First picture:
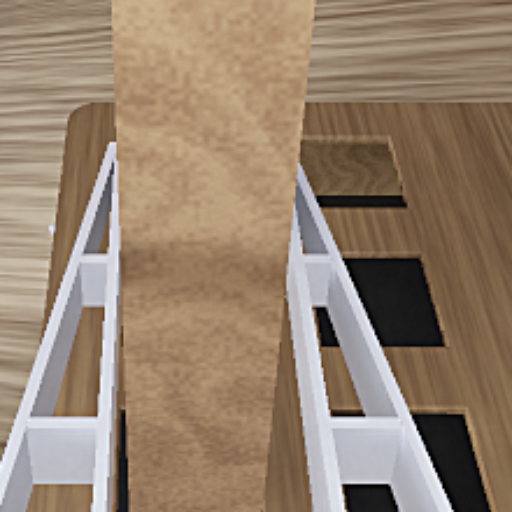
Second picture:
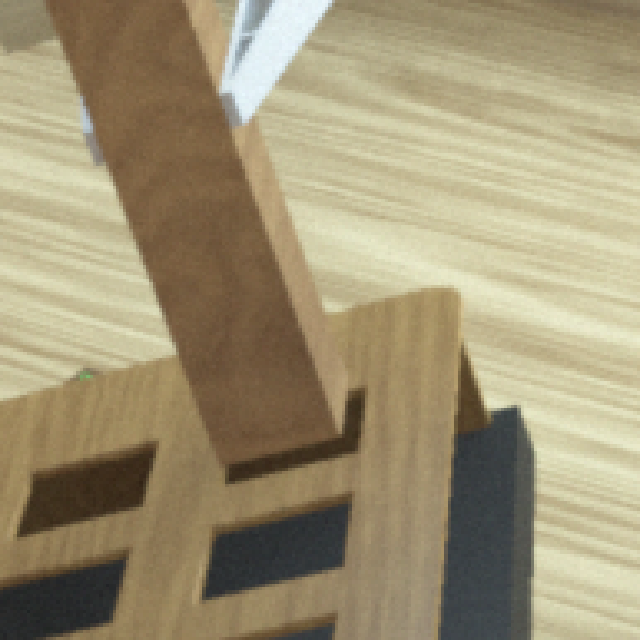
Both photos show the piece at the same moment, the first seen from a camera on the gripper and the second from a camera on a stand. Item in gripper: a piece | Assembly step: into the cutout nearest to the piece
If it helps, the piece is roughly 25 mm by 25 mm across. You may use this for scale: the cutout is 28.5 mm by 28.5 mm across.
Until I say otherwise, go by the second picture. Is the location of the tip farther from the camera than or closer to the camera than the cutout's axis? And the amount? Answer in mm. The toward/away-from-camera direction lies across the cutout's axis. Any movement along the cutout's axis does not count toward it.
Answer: 0.5 mm farther
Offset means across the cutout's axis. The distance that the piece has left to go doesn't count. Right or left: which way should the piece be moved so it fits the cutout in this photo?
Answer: right
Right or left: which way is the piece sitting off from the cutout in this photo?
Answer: left
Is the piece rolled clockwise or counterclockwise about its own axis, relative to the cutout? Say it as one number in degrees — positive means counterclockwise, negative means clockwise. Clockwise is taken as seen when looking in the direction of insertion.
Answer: 0
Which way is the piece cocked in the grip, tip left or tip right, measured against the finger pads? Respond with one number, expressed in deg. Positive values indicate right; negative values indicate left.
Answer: 0
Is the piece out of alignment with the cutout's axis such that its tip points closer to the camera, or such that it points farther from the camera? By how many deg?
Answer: 0°
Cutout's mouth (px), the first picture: (188, 468)
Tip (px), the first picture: (193, 461)
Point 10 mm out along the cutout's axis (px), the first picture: (189, 438)
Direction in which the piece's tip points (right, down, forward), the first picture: [0.00, 0.81, 0.59]
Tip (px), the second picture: (285, 422)
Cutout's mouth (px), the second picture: (294, 435)
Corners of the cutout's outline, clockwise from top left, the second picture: (233, 420), (366, 386), (357, 451), (219, 486)
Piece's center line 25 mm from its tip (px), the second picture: (245, 313)
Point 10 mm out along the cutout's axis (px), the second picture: (278, 392)
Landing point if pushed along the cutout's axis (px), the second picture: (289, 435)
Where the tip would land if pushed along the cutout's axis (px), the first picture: (193, 469)
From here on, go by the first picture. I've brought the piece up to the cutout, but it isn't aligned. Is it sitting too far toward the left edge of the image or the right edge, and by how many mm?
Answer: The right edge, 0.9 mm
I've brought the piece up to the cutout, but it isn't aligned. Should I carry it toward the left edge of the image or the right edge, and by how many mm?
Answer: The left edge, 0.9 mm
